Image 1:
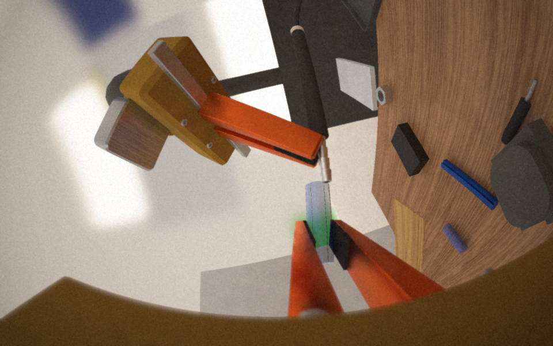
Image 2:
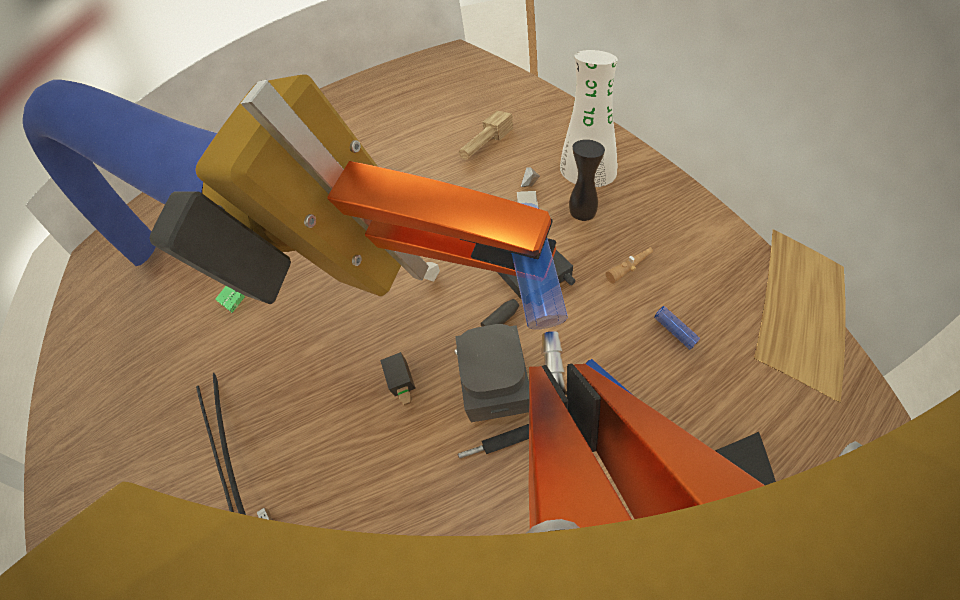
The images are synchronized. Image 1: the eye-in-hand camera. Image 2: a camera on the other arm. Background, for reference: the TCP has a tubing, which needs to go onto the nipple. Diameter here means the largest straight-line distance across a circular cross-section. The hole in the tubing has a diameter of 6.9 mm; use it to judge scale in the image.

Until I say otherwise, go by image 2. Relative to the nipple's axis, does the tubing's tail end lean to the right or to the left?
Left
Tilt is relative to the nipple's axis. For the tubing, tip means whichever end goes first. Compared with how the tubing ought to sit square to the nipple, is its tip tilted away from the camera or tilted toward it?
Away from the camera
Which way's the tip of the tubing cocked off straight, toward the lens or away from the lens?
Away
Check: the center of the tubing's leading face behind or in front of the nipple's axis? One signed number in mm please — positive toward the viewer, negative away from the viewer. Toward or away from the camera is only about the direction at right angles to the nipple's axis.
5
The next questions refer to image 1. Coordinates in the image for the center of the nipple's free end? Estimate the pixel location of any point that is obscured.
(327, 181)
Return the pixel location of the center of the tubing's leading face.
(317, 185)
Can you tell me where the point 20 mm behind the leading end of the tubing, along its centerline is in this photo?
(319, 223)
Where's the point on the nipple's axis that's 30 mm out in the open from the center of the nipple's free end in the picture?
(334, 239)
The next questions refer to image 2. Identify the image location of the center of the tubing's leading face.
(547, 322)
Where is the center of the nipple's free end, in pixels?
(550, 334)
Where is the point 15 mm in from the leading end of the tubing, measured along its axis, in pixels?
(537, 277)
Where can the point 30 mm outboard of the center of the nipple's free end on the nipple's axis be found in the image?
(540, 250)
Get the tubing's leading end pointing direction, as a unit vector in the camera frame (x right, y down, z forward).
[0.16, 0.91, -0.37]
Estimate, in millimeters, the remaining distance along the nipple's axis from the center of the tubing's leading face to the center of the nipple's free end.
2 mm
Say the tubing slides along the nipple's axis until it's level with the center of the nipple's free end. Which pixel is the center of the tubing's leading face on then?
(548, 328)
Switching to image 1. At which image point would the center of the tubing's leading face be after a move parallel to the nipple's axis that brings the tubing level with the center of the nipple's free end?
(316, 182)
